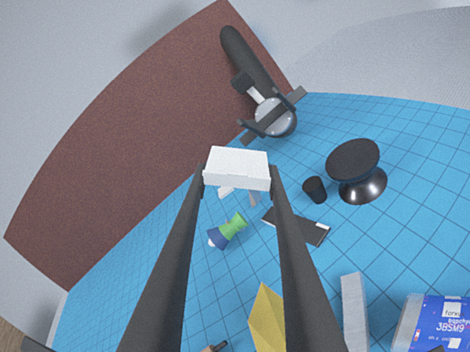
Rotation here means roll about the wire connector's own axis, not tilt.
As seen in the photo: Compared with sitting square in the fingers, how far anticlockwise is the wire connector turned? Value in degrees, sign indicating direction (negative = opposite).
-5
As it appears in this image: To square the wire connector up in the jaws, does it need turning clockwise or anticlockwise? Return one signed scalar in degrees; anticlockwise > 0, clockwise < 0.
5
